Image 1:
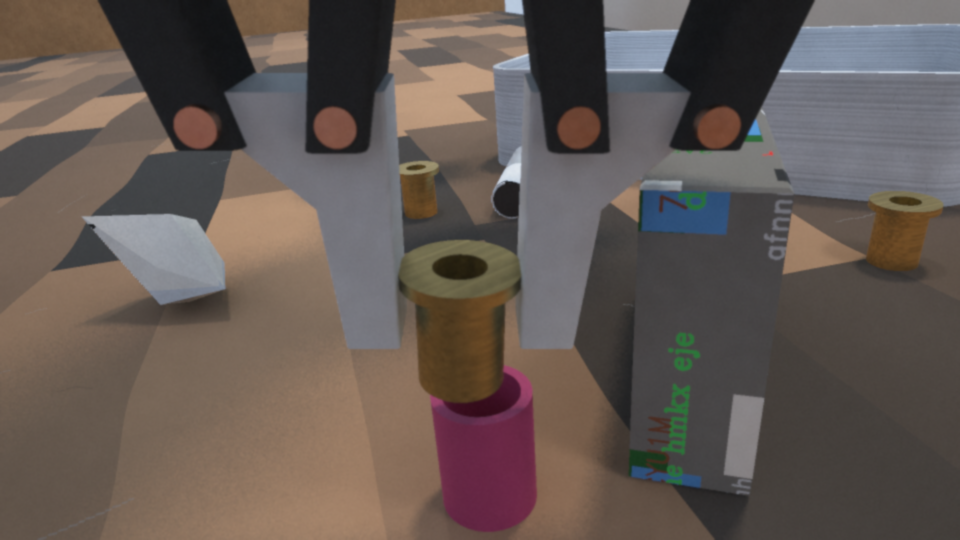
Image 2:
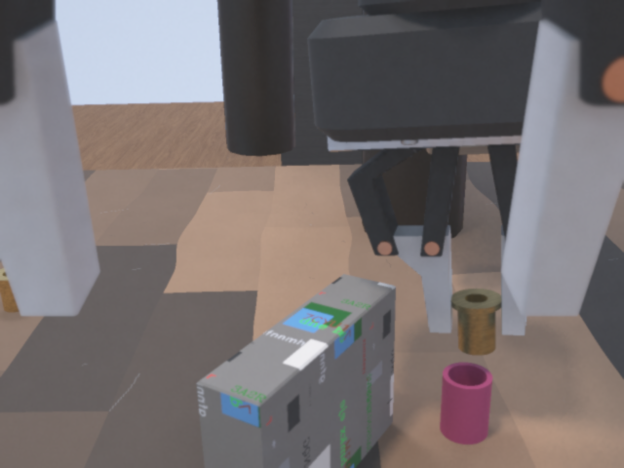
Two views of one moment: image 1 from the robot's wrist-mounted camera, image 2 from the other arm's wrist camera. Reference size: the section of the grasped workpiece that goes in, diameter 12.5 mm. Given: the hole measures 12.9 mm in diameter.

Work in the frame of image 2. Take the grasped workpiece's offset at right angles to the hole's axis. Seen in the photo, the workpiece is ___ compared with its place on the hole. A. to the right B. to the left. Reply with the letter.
A
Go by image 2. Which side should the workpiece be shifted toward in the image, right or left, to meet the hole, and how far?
Left, 2.5 mm
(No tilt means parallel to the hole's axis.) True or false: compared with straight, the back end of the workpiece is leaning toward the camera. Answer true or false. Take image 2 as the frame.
false
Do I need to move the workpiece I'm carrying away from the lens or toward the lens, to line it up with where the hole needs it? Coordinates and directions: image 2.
I need to move it toward the lens.
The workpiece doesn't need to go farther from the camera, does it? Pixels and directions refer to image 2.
No, it doesn't.
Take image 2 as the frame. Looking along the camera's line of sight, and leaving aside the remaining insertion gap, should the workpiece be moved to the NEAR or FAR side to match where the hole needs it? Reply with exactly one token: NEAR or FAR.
NEAR
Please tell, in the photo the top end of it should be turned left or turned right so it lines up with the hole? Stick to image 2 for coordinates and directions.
right
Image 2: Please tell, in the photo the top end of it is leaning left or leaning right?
left
